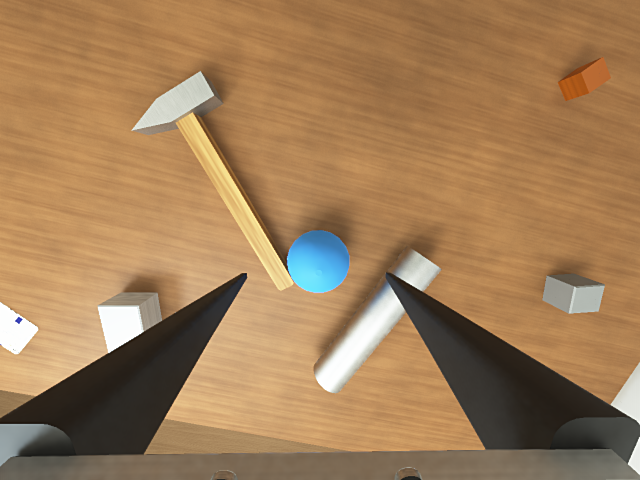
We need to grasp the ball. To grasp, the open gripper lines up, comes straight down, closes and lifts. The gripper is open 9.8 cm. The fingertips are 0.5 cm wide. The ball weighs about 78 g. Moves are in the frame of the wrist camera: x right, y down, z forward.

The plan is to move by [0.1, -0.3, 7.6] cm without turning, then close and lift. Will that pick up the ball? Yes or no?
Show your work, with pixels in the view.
Open fingertips: [271, 260] and [365, 260]
Their height above the table: 2.6 cm
Way in: clear.
The fingers overlap it by 3.7 cm from their tips.
Width at the pads: 6.2 cm
Once gripped, the pads press on it head-on.
Weight: about 78 g
Center of mass: [318, 261], 0.2 cm horizontally from the middle of where it's gripped
The pads can hold that.
Answer: Yes
